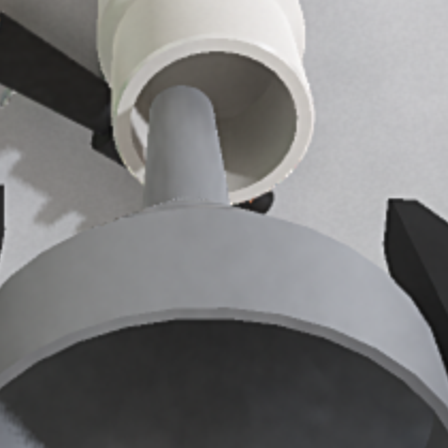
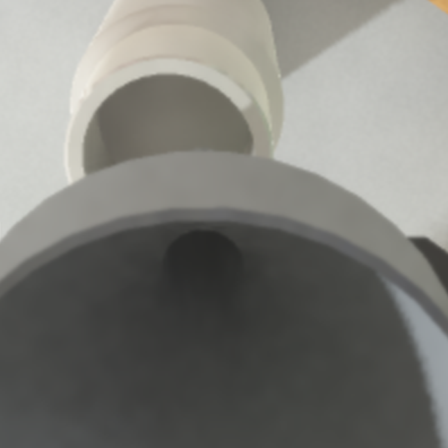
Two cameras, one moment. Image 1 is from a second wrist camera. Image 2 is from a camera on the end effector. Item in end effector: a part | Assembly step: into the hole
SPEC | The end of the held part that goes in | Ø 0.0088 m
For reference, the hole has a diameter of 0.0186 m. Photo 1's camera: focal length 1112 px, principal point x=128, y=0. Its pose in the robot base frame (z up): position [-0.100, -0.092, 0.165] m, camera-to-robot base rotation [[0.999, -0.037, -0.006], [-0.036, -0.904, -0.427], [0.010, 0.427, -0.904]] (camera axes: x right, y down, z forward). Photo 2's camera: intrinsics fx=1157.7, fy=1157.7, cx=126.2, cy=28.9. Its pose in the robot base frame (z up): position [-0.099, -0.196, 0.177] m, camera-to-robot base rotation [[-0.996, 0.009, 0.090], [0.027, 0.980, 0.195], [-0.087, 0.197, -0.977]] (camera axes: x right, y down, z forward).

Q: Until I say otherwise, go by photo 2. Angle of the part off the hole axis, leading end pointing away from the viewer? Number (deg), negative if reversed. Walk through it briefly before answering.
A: If it were straight, the part would be seen about 19° from end-on
It's seen about 20° from end-on
Its rear end leans 20 - 19 = 1° away from the viewer, so its leading end points toward the viewer
So: -1
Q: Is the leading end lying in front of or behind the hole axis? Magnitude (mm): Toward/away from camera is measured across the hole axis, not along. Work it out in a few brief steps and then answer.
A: Photo 2: leading end at x=202, y=179, hole at x=168, y=157
Photo 1: leading end at x=181, y=113, hole at x=213, y=125
Let g be the gap along the axis, d the offset away from photo 2's camera, and s the offset to the right in photo 2
s ≈ 3.8 mm
In photo 2 it looks 1.6 mm out along the axis: 0.31 g + 0.95 d - 0.05 s = 1.6
In photo 1 it looks -1.7 mm out along the axis: 0.53 g - 0.82 d - 0.21 s = -1.7
Solving: g = 0.8 mm, d = 1.6 mm
So: behind, 1.6 mm
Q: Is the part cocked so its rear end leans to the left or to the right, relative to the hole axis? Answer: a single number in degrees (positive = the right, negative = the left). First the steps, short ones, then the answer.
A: Leading end at x=202, y=179
30 mm back along its center line: x=203, y=307
If it were straight, that would be at x=193, y=299
The difference has a component of 11.0 px to the right
At about 12.4 px/mm, that's 11.0 / 12.4 = 0.9 mm
Its rear end leans asin(0.9 / 30) = 2° that way, so its leading end points to the left
So: 2
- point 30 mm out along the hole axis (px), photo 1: x=241, y=308
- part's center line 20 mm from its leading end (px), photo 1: x=187, y=221
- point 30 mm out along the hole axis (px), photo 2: x=149, y=270
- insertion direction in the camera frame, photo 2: [0.09, -0.20, 0.98]
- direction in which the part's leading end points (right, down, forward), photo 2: [0.06, -0.22, 0.97]
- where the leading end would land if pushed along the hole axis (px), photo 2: x=202, y=176
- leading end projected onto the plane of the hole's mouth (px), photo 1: x=180, y=109
